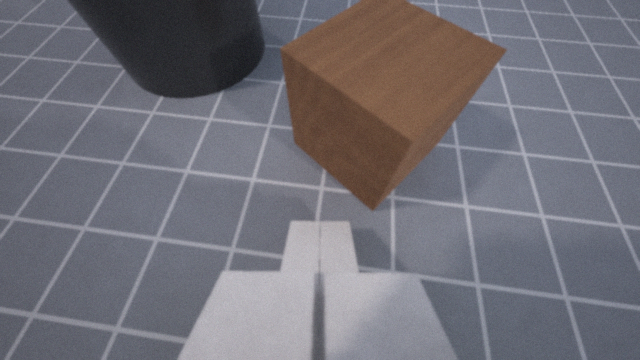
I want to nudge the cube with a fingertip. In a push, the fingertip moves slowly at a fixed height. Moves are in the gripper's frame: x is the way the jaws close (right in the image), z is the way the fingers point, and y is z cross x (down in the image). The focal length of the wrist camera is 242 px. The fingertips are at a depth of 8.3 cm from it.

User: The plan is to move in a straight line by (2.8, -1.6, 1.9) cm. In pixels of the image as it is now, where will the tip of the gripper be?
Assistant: (391, 174)

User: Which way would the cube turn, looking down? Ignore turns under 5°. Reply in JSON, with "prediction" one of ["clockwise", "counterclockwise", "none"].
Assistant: {"prediction": "counterclockwise"}
